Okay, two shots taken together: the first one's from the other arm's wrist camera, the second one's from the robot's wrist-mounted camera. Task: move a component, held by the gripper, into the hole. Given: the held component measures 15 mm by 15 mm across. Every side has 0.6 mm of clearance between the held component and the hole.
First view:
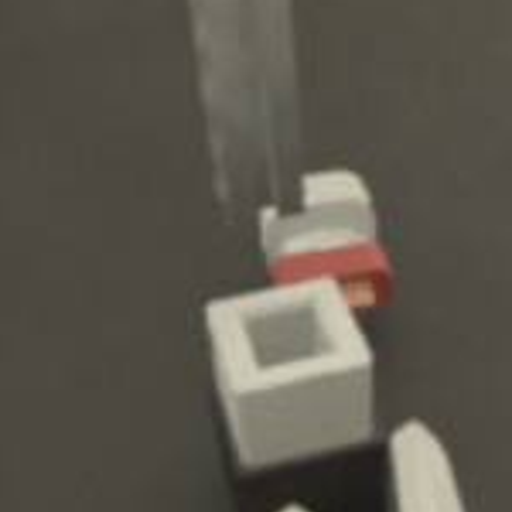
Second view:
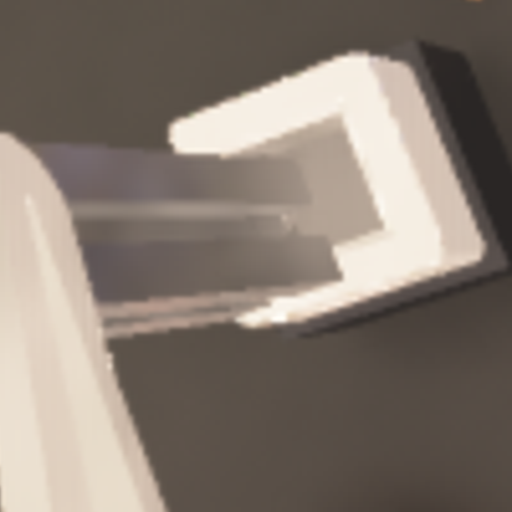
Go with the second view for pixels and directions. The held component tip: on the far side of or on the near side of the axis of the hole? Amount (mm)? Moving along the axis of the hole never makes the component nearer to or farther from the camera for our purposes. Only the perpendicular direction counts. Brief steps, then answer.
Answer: The second view: tip at [262, 240], hole at [302, 190]
The first view: tip at [260, 200], hole at [286, 331]
Let g be the gap along the axis, d the offset away from the second view's camera, and s the offset downward in the second view
s ≈ 6.3 mm
In the second view it looks 4.7 mm out along the axis: 0.27 g + 0.96 d - 0.04 s = 4.7
In the first view it looks 26.5 mm out along the axis: 0.74 g - 0.09 d + 0.67 s = 26.5
Solving: g = 29.7 mm, d = -3.2 mm
Final answer: 3.2 mm to the near side

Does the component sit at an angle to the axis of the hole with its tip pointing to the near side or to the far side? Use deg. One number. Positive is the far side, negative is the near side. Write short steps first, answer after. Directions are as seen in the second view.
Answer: Tip at [262, 240]
50 mm back along its center line: [113, 246]
If it were straight, that would be at [113, 246]
The difference has a component of 0.0 px to the near side
At about 9.46 px/mm, that's 0.0 / 9.46 = 0.0 mm
Its rear end leans asin(0.0 / 50) = 0° that way
Final answer: 0
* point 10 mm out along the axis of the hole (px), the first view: [282, 295]
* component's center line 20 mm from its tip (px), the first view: [250, 115]
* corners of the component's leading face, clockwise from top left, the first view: [215, 188], [286, 172], [306, 213], [232, 229]
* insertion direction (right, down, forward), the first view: [0.10, 0.75, 0.65]
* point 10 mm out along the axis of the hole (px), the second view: [280, 189]
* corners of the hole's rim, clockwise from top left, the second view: [225, 153], [336, 111], [383, 228], [268, 268]
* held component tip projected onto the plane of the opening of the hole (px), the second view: [330, 237]
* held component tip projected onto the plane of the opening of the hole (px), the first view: [272, 312]
